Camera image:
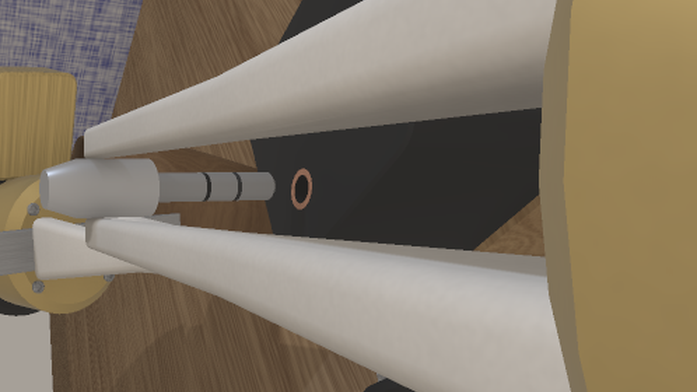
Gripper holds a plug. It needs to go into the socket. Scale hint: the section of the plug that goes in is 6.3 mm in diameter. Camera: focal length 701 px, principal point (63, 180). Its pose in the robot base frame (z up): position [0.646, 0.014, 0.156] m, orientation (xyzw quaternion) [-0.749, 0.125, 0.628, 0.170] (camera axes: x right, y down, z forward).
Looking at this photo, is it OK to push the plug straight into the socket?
No. Swing the plug's rear end 5.8 degrees toward the top of the picture and 7.7 degrees away from the viewer, pivoting on its tip. Then push it straight in.
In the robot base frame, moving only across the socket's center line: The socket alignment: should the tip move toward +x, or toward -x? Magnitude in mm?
0 mm
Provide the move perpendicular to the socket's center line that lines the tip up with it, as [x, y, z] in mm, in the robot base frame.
[0.1, 0.0, 0.0]
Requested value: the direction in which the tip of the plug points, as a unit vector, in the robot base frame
[-0.08, 0.15, -0.99]
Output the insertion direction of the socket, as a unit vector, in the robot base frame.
[0.00, 0.00, -1.00]
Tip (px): (270, 185)
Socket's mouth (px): (301, 189)
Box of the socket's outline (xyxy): [294, 174, 308, 203]
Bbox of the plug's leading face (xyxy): [264, 176, 275, 195]
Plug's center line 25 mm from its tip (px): (169, 187)
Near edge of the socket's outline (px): (308, 189)
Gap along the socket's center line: 8 mm
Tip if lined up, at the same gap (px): (270, 185)
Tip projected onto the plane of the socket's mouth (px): (301, 189)
